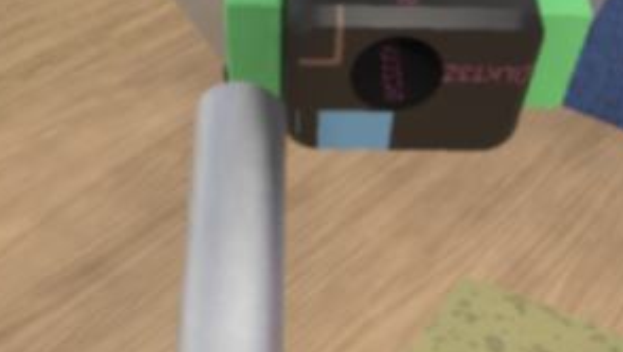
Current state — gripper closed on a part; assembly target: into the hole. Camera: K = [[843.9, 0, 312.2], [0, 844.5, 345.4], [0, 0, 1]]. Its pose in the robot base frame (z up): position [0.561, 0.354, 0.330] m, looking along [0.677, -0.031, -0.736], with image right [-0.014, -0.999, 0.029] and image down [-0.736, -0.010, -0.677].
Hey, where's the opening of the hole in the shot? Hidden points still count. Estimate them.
(396, 75)

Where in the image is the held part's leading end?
(241, 117)

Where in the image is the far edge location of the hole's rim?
(393, 111)

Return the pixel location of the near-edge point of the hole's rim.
(400, 36)

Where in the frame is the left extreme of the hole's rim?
(349, 76)

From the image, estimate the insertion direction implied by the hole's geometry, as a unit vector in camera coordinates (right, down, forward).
[-0.01, -0.85, 0.52]

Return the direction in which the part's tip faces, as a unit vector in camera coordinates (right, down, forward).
[-0.01, -0.85, 0.52]

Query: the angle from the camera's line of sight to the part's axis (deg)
43

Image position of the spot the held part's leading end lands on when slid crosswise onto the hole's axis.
(398, 89)

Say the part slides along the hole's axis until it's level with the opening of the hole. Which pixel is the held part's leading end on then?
(242, 103)

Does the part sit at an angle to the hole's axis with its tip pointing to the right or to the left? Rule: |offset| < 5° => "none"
none

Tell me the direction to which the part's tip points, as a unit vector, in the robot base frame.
[0.98, 0.00, 0.19]

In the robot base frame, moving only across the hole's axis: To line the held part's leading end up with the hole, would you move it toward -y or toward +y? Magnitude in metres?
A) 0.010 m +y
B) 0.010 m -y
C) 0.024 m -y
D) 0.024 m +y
C

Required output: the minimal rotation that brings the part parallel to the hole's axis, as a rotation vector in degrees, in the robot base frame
[0, 0, 0]

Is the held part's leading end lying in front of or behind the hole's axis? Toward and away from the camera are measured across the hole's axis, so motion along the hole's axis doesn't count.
Behind

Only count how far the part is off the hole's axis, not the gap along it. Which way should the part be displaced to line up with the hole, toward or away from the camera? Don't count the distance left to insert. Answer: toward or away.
toward

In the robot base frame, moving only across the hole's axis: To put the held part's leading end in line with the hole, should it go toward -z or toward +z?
+z

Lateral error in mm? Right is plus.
-24 mm
